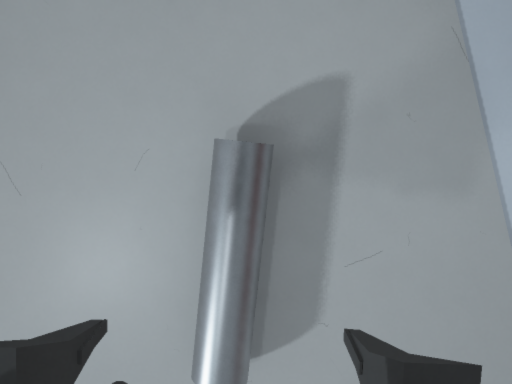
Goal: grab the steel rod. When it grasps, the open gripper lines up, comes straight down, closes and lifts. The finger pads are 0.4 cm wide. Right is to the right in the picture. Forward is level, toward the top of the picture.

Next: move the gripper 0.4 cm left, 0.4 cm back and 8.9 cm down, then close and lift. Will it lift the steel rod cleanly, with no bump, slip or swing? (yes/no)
no

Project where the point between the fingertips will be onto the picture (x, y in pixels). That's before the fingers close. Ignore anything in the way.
[230, 267]

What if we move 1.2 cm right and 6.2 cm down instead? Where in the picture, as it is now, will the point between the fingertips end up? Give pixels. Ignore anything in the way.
[260, 275]

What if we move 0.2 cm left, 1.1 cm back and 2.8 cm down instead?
[226, 327]
